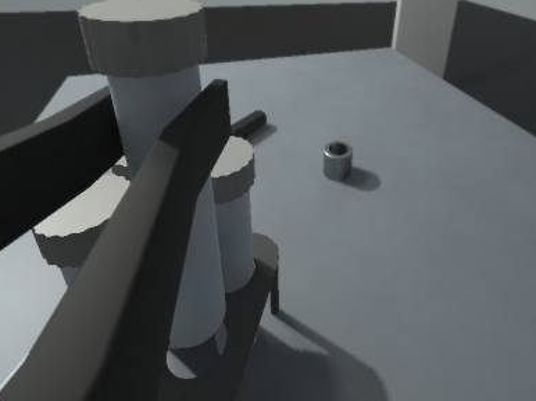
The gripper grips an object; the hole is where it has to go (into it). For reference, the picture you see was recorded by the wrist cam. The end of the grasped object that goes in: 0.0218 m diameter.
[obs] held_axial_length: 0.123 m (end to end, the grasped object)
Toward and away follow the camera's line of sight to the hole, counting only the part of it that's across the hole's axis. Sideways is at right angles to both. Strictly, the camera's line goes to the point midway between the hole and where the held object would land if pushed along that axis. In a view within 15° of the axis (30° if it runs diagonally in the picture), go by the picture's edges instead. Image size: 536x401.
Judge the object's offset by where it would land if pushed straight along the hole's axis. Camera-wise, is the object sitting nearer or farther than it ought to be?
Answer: farther

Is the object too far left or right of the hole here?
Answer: right
